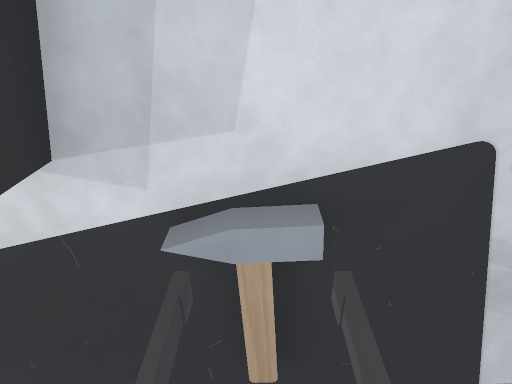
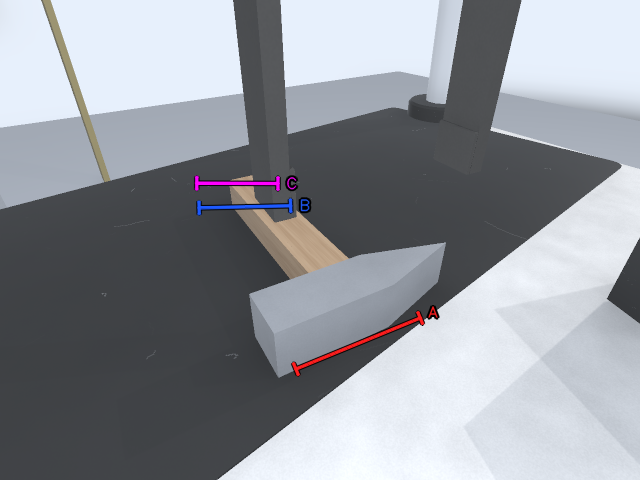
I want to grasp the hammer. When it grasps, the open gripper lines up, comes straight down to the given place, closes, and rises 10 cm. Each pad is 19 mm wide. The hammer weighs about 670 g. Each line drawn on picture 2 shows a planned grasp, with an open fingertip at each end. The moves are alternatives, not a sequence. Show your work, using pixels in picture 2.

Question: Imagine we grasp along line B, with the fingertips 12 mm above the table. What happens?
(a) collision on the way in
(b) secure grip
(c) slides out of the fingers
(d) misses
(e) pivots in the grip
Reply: Open fingertips: (199, 207) and (290, 205)
Way in: clear.
The fingers overlap it by 11 mm from their tips.
Width at the pads: 41 mm
Once gripped, the pads press on it about 25° from head-on.
Weight: about 670 g
Center of mass: (338, 294), 121 mm horizontally from the middle of where it's gripped
That's more twist than the pads can resist.
Answer: e

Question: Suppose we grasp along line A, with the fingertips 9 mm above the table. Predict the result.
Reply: Open fingertips: (295, 369) and (420, 317)
Way in: a finger hits the hammer at (287, 329).
Answer: A finger hits the hammer on the way in.
